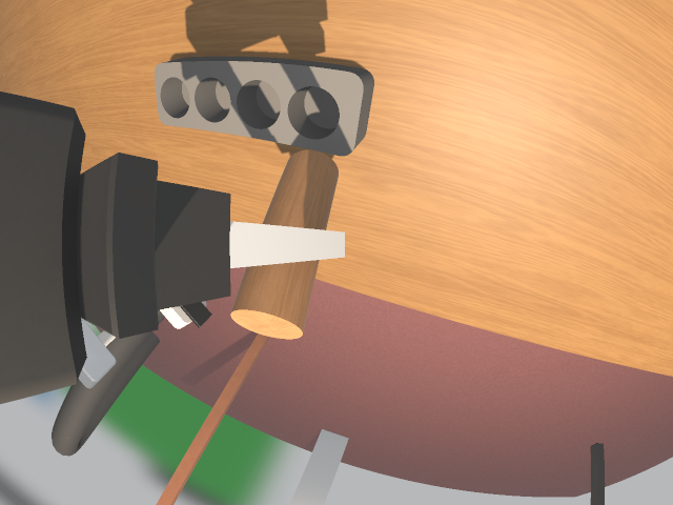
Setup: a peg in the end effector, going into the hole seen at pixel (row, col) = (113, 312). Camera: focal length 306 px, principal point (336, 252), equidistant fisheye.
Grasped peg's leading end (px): (312, 171)
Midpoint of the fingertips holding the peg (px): (290, 244)
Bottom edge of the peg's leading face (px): (315, 189)
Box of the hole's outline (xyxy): [287, 86, 339, 139]
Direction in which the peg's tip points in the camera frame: [0.16, -0.82, 0.55]
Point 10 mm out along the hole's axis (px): (306, 117)
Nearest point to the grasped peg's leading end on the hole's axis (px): (295, 123)
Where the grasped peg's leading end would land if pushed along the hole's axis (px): (327, 156)
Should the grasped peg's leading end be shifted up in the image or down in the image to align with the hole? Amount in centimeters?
Up, 2.9 cm
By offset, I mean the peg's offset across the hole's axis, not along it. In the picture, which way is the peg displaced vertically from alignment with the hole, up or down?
Down
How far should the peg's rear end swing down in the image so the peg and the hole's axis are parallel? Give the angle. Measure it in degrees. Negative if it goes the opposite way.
-17
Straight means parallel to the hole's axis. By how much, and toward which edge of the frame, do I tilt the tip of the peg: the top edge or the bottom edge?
17° toward the bottom edge
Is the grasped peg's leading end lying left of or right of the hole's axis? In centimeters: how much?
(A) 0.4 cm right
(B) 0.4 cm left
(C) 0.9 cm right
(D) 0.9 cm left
C
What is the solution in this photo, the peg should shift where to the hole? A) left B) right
A
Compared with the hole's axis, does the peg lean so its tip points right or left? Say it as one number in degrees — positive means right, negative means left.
-9
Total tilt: 19°
